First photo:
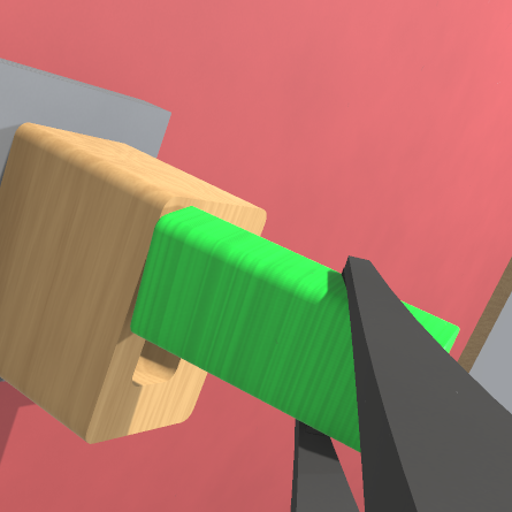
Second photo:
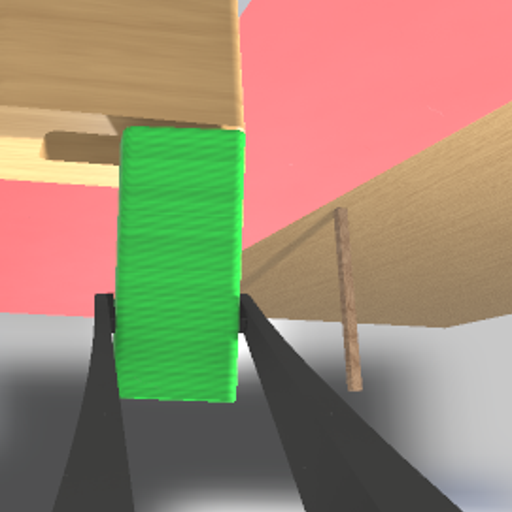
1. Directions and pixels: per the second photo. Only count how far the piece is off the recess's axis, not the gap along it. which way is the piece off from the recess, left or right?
right
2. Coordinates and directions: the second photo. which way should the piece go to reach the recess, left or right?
left
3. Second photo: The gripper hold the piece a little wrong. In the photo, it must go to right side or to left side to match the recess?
Left side
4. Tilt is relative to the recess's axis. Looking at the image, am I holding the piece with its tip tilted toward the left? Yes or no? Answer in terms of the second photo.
No
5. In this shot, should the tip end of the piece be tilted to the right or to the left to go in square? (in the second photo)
It should be tilted to the left.
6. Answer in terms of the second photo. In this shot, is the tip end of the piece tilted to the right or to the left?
It's tilted to the right.
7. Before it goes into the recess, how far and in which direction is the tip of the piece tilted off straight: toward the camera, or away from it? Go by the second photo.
11° toward the camera
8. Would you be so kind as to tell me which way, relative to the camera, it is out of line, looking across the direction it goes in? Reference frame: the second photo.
Toward the camera
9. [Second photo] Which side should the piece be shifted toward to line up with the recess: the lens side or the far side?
the far side
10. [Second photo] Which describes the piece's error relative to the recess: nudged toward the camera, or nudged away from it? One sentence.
It's nudged toward the camera.
